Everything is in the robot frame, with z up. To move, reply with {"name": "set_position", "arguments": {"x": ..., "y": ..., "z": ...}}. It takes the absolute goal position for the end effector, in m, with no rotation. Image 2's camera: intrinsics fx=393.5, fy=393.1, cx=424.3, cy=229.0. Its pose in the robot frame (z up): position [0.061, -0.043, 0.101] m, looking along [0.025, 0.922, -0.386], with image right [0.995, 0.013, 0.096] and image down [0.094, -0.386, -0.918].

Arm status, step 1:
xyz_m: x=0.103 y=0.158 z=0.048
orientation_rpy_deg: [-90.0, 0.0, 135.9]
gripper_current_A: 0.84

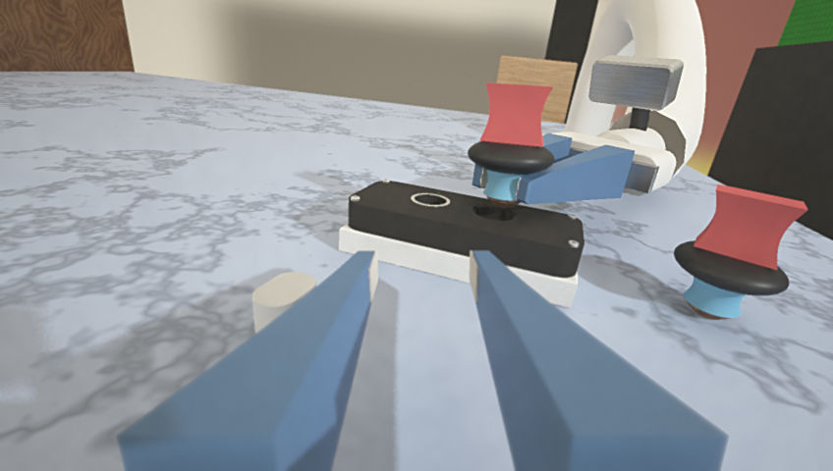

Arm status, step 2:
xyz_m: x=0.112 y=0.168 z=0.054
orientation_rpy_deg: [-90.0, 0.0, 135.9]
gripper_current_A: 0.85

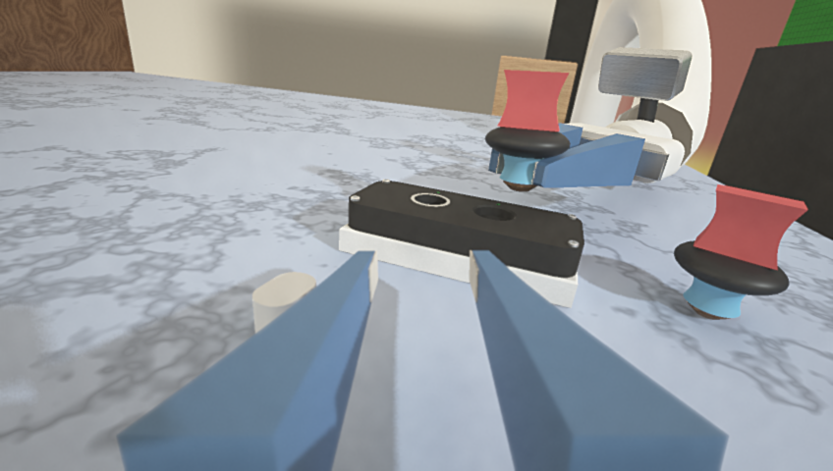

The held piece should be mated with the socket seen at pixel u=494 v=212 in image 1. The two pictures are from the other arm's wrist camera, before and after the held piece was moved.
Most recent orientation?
[-90.0, 0.0, 135.9]

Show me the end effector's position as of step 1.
x=0.103 y=0.158 z=0.048
